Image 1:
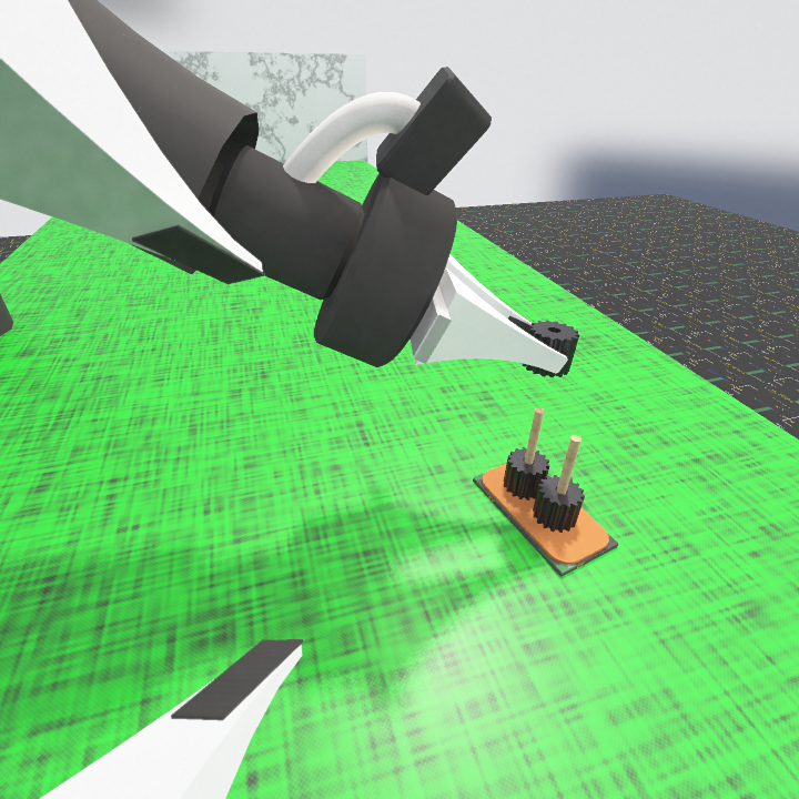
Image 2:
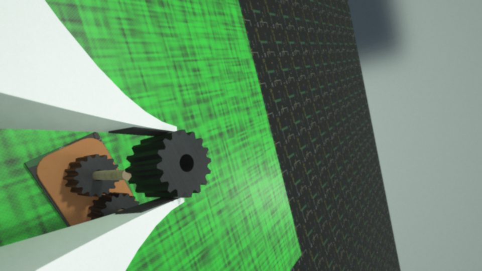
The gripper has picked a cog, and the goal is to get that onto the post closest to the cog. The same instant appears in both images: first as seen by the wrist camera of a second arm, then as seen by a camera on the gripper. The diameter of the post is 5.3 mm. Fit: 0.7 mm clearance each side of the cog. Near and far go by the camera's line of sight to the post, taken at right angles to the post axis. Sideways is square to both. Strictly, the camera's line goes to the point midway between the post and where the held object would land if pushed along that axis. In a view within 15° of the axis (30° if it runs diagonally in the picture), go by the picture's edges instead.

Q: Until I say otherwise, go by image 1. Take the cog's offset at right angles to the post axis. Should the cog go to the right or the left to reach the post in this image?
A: The right
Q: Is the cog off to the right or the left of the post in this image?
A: The left
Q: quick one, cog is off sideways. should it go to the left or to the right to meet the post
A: to the right
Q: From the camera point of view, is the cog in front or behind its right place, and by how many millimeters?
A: Behind, 2.5 mm
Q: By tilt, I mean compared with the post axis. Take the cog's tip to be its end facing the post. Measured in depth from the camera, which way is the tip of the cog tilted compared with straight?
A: Toward the camera
